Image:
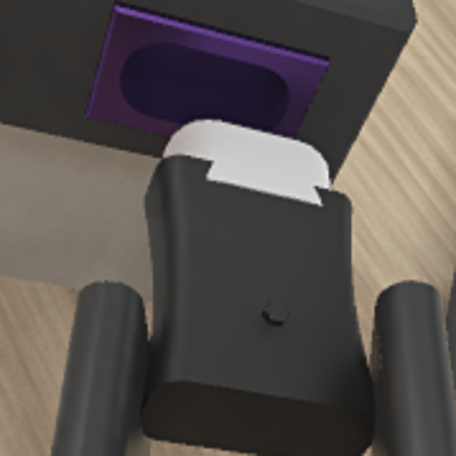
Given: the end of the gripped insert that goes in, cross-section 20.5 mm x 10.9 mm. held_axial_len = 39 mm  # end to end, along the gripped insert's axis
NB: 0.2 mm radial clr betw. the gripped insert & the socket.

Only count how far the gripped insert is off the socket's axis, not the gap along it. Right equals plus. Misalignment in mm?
4.5 mm

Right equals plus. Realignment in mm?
-4.5 mm

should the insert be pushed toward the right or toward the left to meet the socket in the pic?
toward the left

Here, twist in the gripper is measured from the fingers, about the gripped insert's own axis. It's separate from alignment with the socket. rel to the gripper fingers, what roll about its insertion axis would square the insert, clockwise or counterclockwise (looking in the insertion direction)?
counterclockwise

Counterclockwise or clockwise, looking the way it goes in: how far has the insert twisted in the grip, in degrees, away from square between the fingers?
clockwise, 21 degrees

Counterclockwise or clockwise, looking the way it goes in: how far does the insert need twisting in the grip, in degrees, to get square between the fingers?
counterclockwise, 21 degrees

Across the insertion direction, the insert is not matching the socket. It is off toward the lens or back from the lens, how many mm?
Back from the lens, 6.0 mm.
